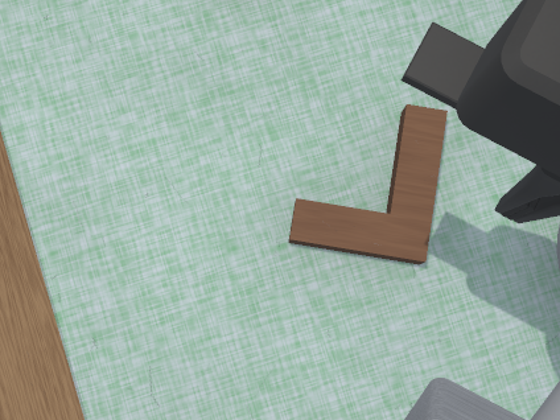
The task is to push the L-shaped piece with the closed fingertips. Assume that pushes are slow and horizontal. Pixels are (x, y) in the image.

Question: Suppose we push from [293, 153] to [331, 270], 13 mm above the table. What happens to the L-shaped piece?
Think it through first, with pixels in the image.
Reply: In the image, it goes mostly down.
The center of mass is at [384, 201].
The push's line passes left of the center of mass.
Pushing down, left of the center of mass, turns it counterclockwise.
Answer: It slides, and turns counterclockwise by about 40° (seen from above).
